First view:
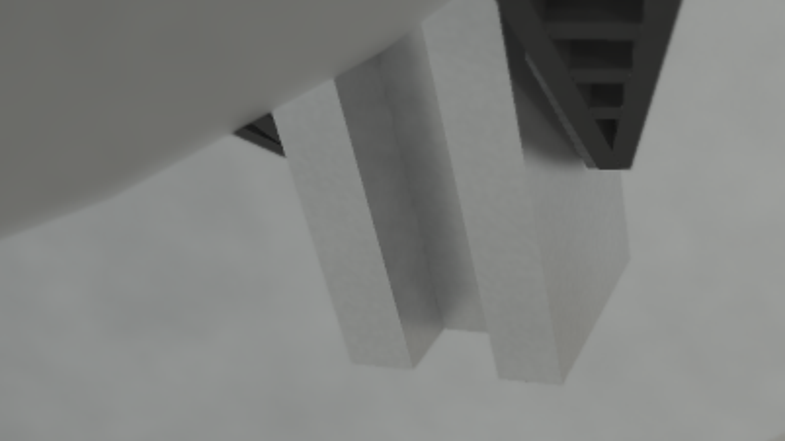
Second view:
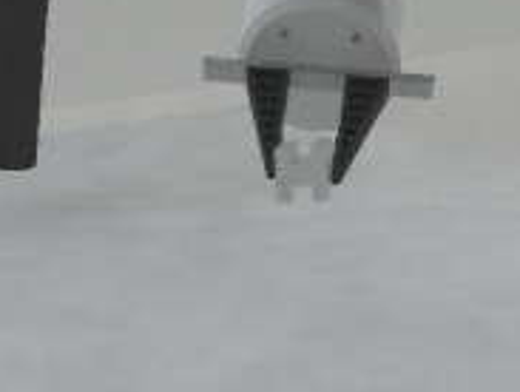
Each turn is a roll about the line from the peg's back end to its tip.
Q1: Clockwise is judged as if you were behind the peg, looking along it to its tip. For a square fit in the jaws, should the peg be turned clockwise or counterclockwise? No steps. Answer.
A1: Counterclockwise
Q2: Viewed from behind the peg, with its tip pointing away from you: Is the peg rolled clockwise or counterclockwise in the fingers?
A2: Clockwise
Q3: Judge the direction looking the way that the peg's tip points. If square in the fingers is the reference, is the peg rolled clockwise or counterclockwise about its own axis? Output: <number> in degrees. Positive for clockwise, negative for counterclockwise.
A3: +8
